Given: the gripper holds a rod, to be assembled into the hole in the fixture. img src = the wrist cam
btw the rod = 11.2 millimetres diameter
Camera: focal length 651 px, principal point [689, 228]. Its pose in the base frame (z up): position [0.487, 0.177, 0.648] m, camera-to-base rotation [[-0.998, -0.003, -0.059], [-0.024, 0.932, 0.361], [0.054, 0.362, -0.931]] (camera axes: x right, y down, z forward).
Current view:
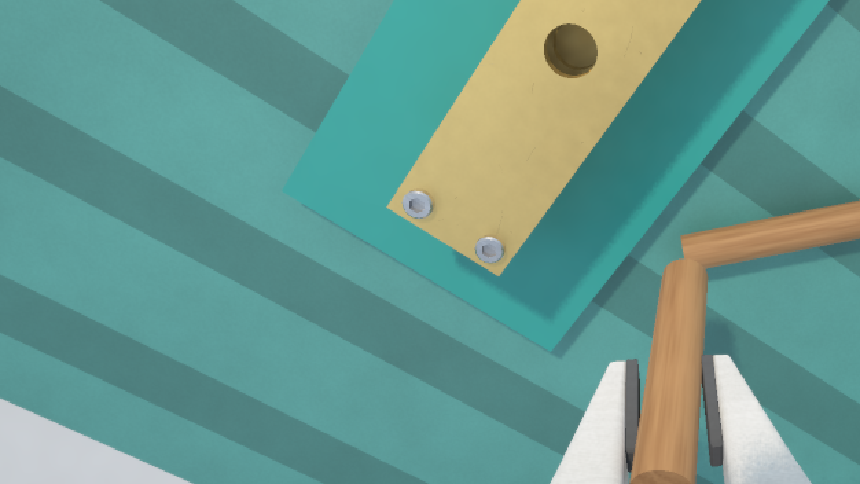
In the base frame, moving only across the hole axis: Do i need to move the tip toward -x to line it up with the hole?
No
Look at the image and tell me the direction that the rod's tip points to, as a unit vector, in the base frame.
[-0.11, -0.20, -0.97]
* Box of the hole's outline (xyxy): [543, 23, 597, 78]
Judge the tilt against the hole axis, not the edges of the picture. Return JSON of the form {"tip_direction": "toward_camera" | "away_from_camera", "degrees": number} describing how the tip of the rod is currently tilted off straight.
{"tip_direction": "toward_camera", "degrees": 12}
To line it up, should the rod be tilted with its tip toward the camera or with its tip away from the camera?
Tilt it 12° with its tip away from the camera.
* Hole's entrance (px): [570, 51]
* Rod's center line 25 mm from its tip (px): [677, 348]
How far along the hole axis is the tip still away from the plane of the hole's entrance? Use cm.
Hard to tell from nearly end-on: roughly 0.00 to 1.20 cm. A side view would help.
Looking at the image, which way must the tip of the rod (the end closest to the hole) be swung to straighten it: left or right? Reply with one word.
left
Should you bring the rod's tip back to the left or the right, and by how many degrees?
The left, 5°
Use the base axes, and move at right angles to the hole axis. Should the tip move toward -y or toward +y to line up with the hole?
-y
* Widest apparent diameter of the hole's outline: 56 px
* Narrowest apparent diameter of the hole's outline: 52 px
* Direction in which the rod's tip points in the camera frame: [0.06, -0.54, 0.84]
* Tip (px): [685, 277]
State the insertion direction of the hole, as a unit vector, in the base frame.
[0.00, 0.00, -1.00]
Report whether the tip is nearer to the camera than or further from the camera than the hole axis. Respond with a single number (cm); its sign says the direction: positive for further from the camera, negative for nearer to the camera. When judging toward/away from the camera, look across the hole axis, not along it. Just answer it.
5.01
